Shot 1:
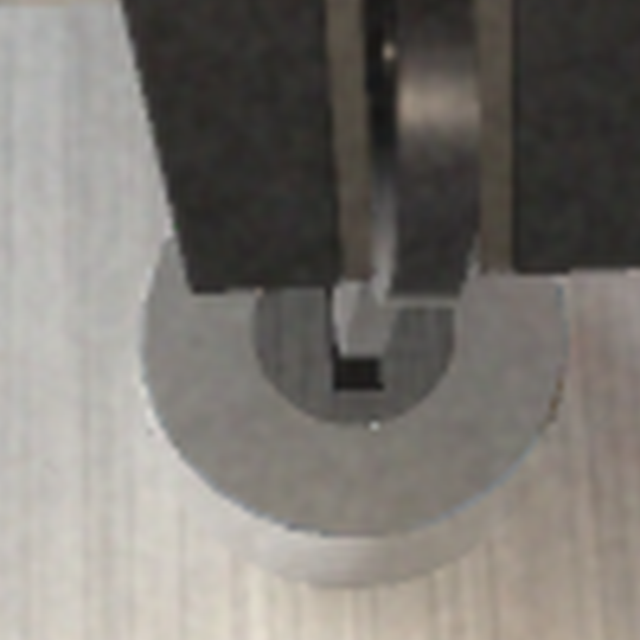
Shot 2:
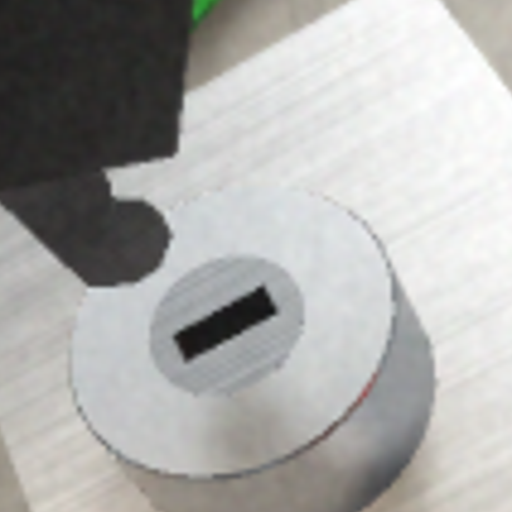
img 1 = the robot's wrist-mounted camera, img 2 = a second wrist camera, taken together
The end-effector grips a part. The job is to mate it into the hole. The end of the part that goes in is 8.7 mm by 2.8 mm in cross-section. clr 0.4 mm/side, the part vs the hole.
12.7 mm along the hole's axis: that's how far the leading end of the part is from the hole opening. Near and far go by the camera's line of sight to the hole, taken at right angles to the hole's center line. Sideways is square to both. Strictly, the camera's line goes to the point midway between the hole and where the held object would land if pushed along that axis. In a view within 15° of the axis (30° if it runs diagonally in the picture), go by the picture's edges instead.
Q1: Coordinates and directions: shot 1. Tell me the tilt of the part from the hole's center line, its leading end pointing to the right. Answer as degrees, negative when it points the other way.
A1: -3.9
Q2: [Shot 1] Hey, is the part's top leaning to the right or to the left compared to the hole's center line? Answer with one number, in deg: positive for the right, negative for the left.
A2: 3.9
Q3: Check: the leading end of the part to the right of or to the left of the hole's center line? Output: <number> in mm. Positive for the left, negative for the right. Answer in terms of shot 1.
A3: 0.1
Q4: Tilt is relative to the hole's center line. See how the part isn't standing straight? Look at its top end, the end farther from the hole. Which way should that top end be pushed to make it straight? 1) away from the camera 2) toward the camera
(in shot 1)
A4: 1
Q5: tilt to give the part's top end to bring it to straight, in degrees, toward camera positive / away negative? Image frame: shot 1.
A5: -5.1°
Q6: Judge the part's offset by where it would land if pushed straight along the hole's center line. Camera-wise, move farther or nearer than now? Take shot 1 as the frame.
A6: Farther
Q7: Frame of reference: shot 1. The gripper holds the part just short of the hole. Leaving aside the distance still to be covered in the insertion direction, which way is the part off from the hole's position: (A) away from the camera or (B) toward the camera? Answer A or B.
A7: B
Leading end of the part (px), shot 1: [354, 305]
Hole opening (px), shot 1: [354, 329]
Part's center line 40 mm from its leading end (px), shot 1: [420, 76]
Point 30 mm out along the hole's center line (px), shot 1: [364, 147]
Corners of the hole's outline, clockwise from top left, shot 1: [326, 269], [375, 268], [382, 390], [332, 392]
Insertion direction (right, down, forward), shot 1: [-0.06, 0.34, 0.94]
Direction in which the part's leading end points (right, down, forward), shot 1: [-0.12, 0.25, 0.96]
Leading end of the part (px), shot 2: [141, 264]
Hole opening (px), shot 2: [225, 324]
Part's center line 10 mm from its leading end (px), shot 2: [89, 210]
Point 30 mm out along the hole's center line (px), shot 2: [97, 130]
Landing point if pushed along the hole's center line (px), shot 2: [192, 337]
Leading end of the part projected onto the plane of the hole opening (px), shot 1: [351, 371]
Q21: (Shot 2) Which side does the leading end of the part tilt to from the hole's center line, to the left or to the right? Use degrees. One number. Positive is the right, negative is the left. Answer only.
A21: 5.7
